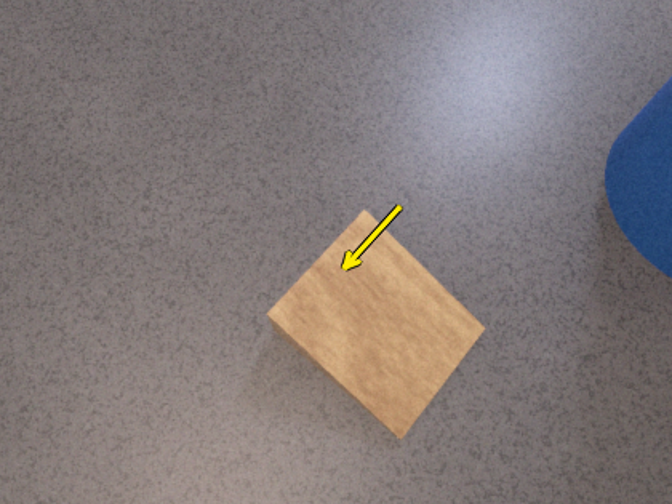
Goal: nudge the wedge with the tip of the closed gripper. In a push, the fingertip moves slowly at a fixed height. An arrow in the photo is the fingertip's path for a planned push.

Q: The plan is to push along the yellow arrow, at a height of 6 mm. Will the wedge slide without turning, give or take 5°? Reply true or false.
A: false
